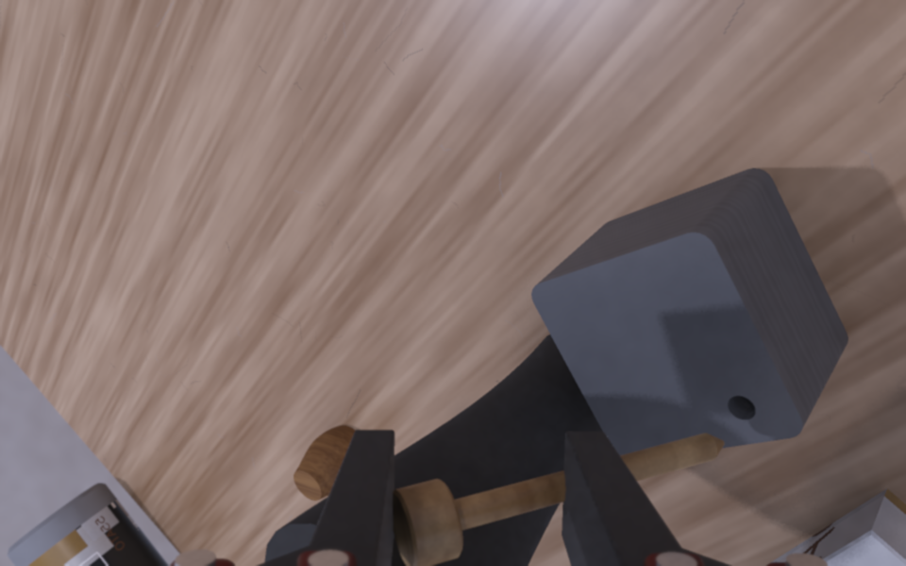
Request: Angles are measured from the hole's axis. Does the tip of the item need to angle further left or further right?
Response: Further left

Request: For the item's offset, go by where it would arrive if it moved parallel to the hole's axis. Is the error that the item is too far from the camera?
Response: Yes

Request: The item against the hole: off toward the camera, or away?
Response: away

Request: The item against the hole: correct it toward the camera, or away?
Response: toward the camera
